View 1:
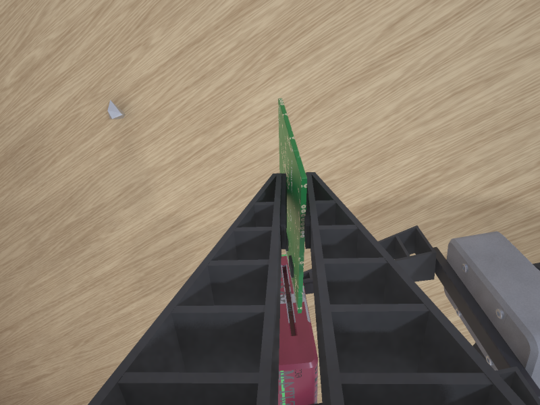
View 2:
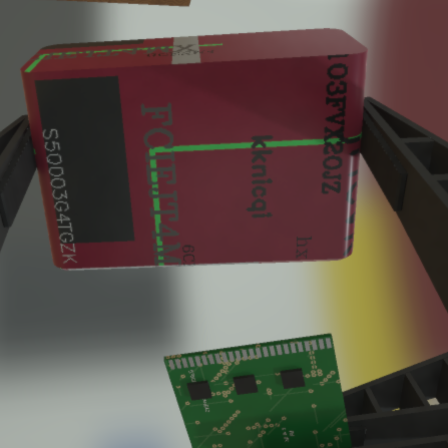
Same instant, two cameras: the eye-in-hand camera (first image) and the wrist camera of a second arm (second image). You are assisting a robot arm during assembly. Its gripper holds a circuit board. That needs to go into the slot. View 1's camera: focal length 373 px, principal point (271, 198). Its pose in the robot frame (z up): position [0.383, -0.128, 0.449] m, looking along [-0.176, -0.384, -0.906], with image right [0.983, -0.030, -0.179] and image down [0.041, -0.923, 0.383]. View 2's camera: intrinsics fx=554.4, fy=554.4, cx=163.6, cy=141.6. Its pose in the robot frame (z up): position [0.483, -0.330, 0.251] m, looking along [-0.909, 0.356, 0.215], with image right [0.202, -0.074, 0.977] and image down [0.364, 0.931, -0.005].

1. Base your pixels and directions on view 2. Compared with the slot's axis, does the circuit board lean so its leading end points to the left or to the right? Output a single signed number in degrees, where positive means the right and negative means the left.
-11
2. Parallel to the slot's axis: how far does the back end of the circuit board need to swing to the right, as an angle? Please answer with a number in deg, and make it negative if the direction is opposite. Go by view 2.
-11
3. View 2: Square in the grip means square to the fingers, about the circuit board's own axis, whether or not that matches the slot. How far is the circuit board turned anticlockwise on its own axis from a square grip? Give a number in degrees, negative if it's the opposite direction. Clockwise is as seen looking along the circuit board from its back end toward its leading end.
8
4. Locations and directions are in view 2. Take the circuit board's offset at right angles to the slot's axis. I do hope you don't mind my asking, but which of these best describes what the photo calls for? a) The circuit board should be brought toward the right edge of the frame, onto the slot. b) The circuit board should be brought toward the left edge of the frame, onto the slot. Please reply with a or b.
b
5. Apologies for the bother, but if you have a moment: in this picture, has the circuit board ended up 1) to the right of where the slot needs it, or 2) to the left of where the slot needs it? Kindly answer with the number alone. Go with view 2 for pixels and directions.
1
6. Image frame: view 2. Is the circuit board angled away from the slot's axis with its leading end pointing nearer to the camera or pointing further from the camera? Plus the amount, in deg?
0°
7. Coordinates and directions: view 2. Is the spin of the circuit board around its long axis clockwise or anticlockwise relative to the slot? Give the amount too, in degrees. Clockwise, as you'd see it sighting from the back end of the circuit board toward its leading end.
anticlockwise, 3°
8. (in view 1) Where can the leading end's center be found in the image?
(290, 264)
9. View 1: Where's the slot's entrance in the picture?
(288, 296)
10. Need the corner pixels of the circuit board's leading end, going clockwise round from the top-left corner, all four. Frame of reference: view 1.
(280, 226), (284, 226), (301, 312), (297, 312)
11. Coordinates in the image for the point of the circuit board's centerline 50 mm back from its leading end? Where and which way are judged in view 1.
(290, 175)
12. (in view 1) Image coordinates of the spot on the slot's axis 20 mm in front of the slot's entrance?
(287, 266)
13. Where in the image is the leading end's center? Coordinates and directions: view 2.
(245, 346)
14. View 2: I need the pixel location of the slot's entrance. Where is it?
(189, 249)
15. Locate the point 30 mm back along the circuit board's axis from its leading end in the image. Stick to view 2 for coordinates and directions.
(264, 420)
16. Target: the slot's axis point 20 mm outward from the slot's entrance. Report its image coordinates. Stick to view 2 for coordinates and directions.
(193, 309)
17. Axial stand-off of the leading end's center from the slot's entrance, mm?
34 mm
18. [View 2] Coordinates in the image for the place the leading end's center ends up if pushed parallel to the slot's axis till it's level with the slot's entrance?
(244, 247)
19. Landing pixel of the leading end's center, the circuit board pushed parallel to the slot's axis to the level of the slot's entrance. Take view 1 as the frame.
(291, 317)
